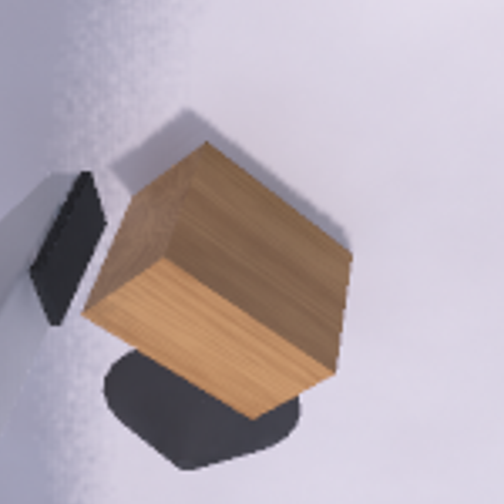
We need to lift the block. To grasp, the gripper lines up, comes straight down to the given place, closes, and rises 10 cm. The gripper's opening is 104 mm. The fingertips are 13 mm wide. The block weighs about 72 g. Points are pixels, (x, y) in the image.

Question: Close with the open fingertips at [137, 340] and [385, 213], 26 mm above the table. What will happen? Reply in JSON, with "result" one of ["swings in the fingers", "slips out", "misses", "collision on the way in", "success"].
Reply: {"result": "success"}
